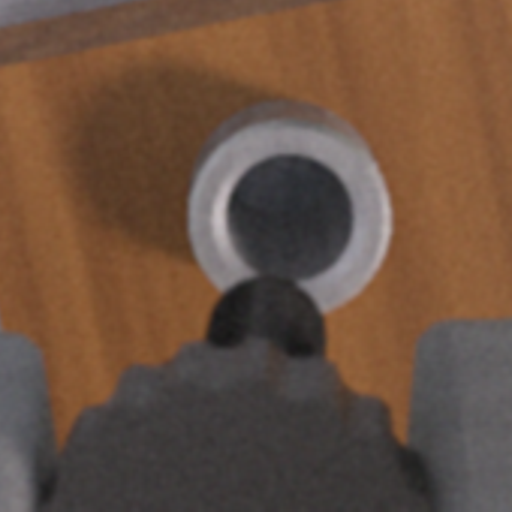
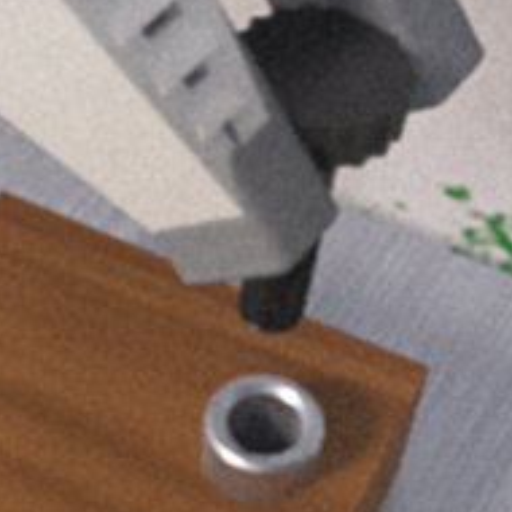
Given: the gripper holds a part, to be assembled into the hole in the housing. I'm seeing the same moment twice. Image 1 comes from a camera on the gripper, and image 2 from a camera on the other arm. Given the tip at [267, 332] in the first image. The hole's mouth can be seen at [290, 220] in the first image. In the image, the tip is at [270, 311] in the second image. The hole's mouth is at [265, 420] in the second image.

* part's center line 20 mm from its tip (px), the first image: [245, 498]
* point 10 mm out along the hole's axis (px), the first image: [298, 271]
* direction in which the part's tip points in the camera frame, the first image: [0.10, -0.02, 1.00]
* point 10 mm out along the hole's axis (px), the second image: [276, 354]
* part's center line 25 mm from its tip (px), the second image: [317, 91]
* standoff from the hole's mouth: 13 mm
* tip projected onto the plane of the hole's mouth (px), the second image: [256, 396]
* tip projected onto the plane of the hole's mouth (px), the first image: [259, 260]
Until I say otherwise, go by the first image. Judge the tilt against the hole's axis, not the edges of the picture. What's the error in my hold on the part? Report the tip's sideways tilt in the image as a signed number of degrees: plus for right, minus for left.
4°
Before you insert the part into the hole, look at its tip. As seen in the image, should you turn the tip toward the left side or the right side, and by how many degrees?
The left side, 4 degrees
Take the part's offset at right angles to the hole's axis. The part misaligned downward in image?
Yes
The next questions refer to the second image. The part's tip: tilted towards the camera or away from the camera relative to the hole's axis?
towards
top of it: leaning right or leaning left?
right
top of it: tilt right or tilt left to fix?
left
